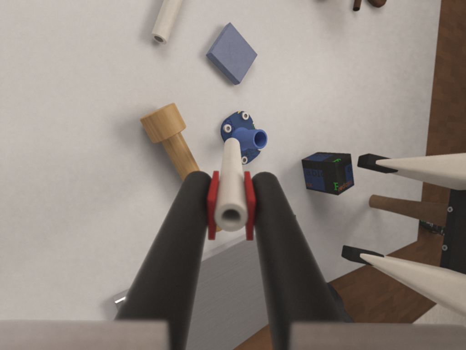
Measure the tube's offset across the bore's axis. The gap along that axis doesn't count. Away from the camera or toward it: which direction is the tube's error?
Toward the camera.
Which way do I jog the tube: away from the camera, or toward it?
away
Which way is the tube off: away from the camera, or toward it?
toward
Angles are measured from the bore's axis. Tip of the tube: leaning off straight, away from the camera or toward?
Away
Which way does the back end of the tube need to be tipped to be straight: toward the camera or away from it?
The back end needs to be tipped away from the camera.
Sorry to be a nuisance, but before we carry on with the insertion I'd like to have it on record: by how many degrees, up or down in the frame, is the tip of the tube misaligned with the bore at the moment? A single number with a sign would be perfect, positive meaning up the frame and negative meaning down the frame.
+12°
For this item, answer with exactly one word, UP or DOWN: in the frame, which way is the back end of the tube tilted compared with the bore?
DOWN
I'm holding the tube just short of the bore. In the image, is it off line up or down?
down
